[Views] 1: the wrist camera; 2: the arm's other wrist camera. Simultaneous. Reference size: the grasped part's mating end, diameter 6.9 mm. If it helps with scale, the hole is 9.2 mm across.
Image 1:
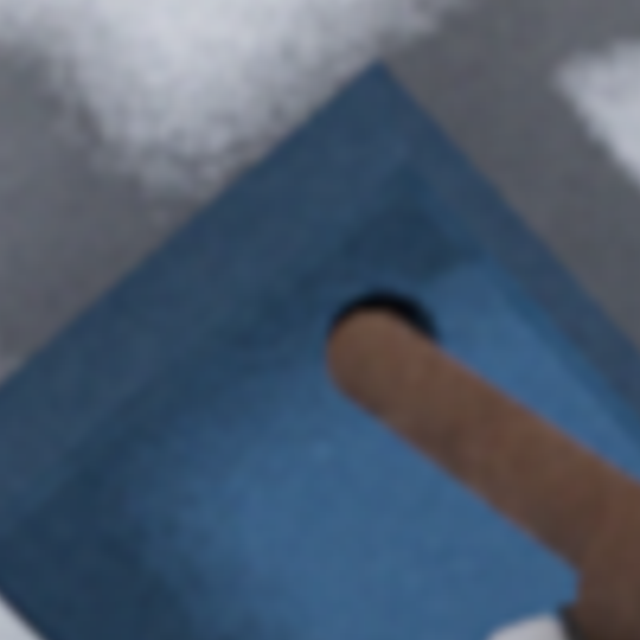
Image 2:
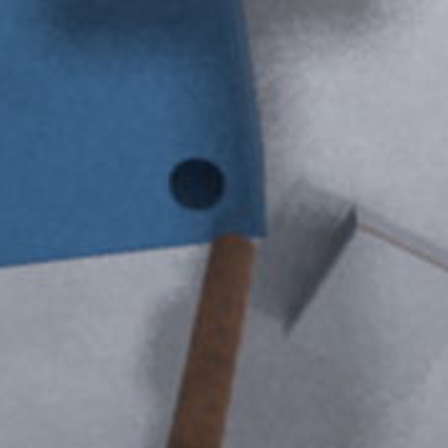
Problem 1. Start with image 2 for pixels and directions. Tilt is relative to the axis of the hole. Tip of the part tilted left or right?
Right
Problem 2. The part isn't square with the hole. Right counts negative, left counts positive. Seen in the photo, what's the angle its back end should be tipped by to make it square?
-6.2°
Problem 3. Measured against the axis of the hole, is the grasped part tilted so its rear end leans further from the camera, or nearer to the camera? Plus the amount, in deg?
Further, 15.5°
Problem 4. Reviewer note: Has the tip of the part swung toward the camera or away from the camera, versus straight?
The tip has swung 15.5° toward the camera.
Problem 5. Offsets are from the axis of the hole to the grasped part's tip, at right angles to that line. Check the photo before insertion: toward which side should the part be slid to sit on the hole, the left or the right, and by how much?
The left, 6.2 mm
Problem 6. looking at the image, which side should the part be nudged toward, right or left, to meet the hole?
left
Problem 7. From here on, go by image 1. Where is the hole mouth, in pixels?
(383, 346)
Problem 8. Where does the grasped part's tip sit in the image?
(369, 357)
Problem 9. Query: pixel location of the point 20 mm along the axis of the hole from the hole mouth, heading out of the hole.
(398, 424)
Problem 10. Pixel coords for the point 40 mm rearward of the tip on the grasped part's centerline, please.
(584, 510)
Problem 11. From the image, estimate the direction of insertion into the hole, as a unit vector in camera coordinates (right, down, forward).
[-0.03, -0.26, 0.97]
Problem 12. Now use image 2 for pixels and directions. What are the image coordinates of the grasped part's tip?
(233, 251)
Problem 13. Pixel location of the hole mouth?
(196, 184)
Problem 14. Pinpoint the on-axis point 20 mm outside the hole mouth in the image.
(191, 237)
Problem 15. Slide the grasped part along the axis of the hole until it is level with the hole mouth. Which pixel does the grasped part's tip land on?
(234, 192)
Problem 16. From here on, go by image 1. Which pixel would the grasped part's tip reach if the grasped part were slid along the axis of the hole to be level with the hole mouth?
(354, 277)
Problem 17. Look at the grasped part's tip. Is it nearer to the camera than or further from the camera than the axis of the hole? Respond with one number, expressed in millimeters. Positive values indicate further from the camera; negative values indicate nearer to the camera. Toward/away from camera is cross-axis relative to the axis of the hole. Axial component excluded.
-6.2
